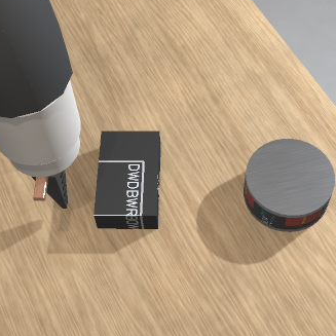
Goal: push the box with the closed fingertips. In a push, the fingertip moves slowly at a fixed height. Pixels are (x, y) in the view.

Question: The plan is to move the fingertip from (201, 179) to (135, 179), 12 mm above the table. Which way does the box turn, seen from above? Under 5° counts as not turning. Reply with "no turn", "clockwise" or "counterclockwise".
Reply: no turn
